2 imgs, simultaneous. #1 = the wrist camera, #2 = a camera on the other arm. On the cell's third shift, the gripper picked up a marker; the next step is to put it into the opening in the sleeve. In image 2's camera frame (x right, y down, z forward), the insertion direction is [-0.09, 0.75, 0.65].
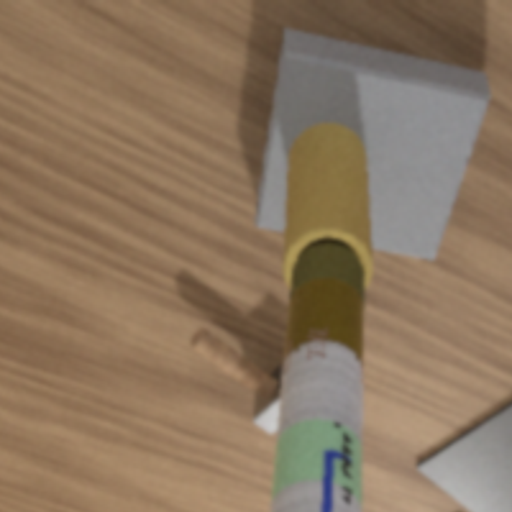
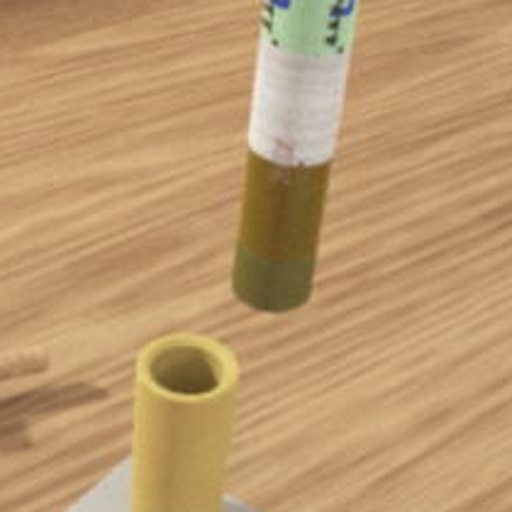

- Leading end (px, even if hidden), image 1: (328, 274)
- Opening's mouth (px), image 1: (328, 270)
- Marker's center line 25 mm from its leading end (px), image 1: (323, 357)
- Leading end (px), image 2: (270, 292)
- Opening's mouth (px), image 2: (188, 365)
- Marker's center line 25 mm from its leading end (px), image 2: (287, 170)
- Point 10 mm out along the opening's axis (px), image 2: (191, 325)
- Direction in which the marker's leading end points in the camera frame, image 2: [-0.10, 0.77, 0.63]
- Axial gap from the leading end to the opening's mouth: 23.2 mm
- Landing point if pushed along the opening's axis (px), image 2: (257, 389)
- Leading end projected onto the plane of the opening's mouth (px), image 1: (327, 208)
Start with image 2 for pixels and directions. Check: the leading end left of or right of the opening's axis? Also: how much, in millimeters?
13.6 mm right
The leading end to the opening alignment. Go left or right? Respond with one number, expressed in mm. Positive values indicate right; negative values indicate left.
-13.6
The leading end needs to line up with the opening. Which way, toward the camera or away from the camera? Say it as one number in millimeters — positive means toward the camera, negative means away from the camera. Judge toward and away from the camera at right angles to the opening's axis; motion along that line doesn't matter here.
-4.7
